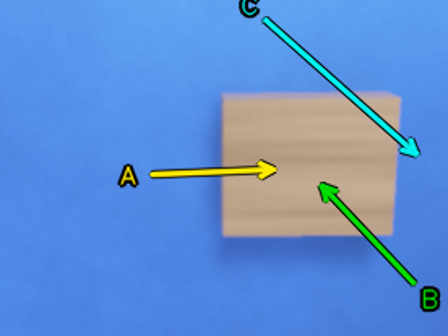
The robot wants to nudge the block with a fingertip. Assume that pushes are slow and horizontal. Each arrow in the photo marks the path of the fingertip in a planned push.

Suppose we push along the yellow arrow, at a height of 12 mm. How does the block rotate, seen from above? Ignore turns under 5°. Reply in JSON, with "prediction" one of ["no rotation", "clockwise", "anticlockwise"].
{"prediction": "no rotation"}

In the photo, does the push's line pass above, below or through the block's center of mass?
Through it

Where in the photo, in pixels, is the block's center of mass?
(305, 163)

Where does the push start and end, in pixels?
From (152, 174) to (273, 169)
